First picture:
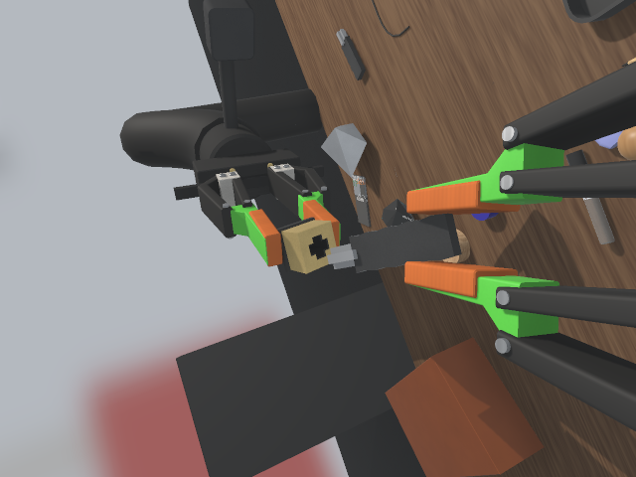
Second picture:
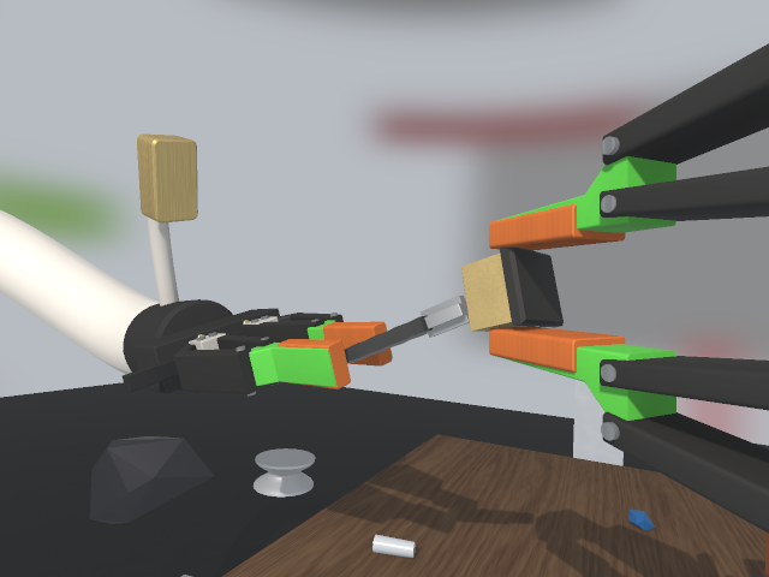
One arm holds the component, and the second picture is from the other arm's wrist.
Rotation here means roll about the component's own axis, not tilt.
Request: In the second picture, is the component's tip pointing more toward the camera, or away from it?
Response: toward
